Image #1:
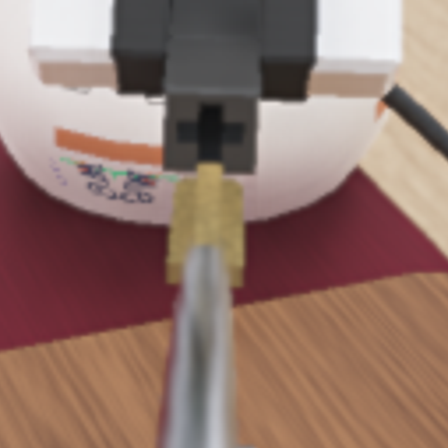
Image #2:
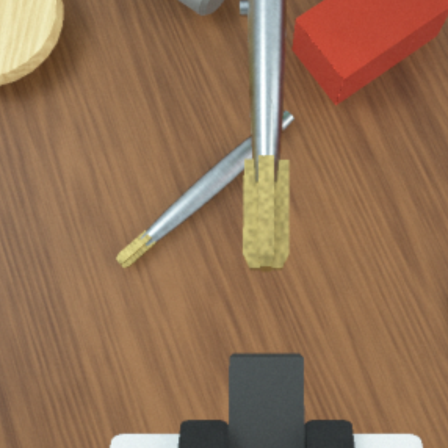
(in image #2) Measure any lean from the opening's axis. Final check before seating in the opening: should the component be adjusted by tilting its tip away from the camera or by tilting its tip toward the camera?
It should be adjusted by tilting its tip 3° away from the camera.
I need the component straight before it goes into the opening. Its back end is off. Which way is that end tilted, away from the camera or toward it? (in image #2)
Away from the camera.
